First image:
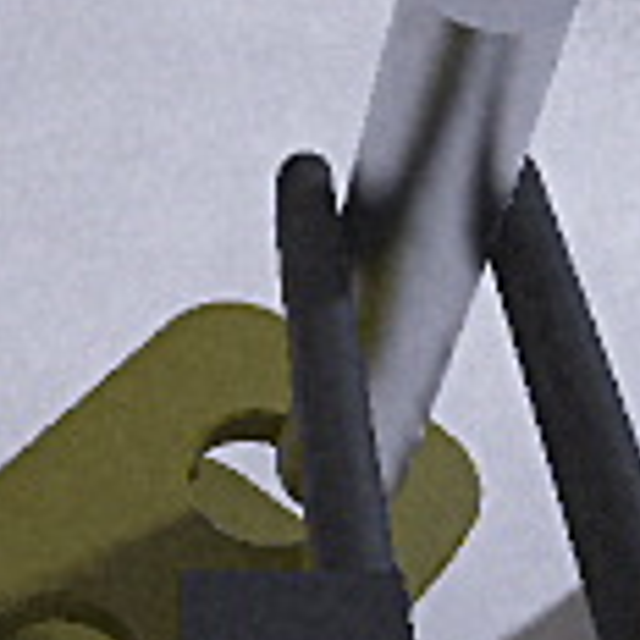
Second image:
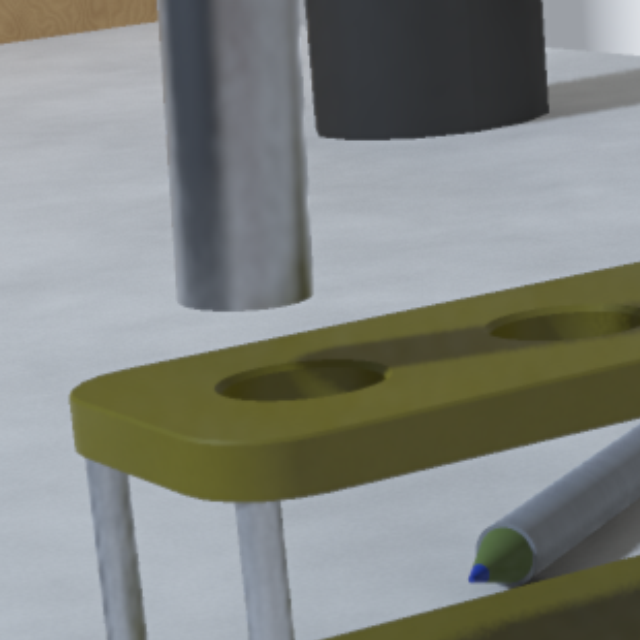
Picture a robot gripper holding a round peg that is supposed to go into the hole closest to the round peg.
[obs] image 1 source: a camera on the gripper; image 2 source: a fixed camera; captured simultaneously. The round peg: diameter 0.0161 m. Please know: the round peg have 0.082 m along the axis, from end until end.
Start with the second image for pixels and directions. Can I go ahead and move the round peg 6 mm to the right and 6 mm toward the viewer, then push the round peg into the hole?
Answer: No. Tilt the round peg's top 2° to the left, pivoting on its leading end. Then make that move, and push it straight in.
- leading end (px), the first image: [340, 466]
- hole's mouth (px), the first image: [263, 476]
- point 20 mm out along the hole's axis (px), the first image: [295, 389]
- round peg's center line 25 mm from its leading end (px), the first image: [378, 348]
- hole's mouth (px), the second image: [302, 379]
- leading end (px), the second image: [245, 296]
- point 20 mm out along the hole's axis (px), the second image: [286, 208]
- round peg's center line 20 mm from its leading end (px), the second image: [235, 125]
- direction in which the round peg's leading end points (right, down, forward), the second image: [0.05, 0.95, 0.31]
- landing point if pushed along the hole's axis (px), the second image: [253, 373]
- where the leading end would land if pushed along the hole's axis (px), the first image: [324, 503]
